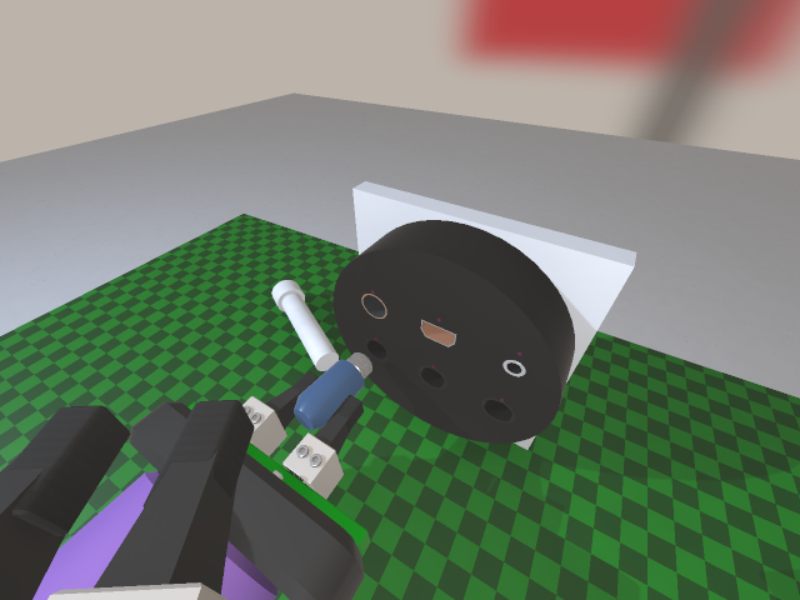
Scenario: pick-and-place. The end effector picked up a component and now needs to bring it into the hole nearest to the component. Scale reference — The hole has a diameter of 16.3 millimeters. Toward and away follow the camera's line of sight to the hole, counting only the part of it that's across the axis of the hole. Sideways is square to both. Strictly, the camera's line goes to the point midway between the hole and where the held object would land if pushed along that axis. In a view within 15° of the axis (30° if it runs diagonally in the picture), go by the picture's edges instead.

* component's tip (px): [364, 360]
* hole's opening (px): [376, 349]
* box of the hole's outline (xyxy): [366, 340, 387, 359]
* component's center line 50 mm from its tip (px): [305, 417]
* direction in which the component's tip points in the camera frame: [0.56, -0.48, 0.67]
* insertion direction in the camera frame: [0.53, -0.56, 0.64]
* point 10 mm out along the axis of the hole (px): [367, 360]
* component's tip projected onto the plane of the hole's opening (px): [374, 349]
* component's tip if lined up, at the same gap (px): [367, 360]

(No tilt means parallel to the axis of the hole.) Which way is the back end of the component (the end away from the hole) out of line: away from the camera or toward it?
Toward it

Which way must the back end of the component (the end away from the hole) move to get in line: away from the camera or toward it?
Away from the camera

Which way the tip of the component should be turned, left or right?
It should be turned to the left.
